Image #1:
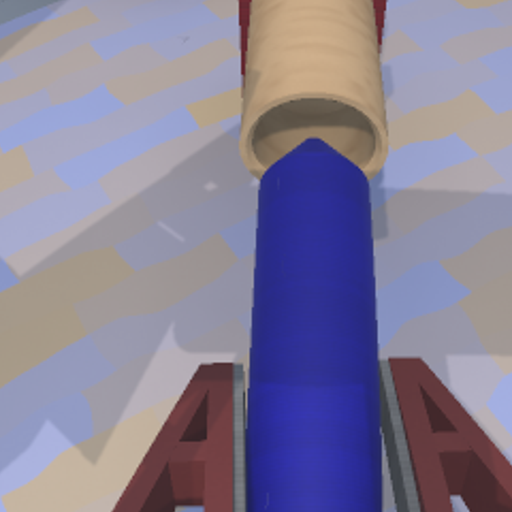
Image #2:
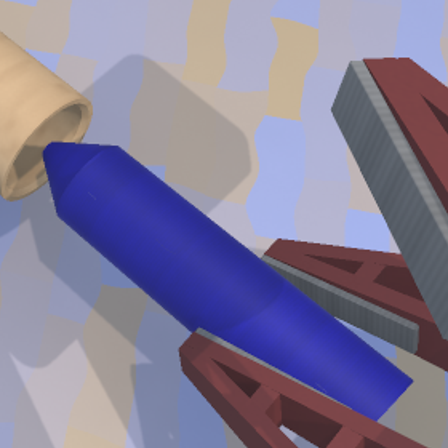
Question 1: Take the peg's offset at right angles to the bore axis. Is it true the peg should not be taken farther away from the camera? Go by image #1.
No
